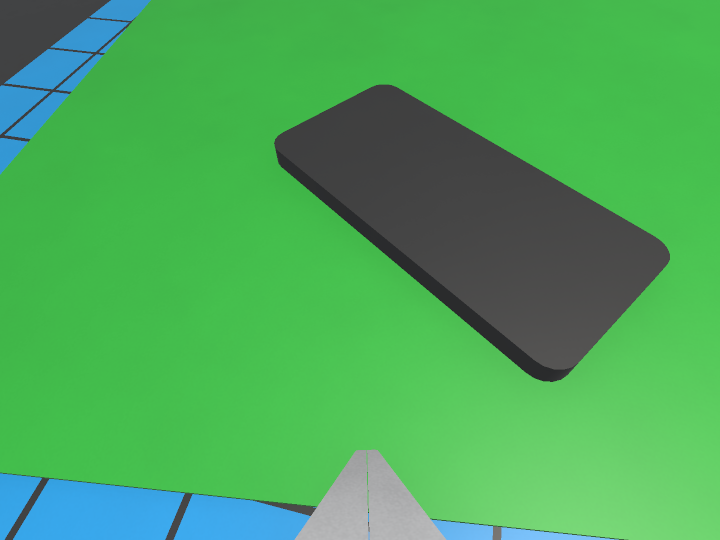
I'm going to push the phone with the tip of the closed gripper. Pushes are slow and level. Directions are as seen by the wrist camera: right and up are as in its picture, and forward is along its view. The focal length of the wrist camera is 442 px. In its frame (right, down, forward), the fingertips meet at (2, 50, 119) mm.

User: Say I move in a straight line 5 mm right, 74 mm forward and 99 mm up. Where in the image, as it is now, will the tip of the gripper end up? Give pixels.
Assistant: (376, 155)

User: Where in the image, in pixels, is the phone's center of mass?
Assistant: (446, 197)

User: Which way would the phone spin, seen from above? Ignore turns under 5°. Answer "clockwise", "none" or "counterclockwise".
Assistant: clockwise
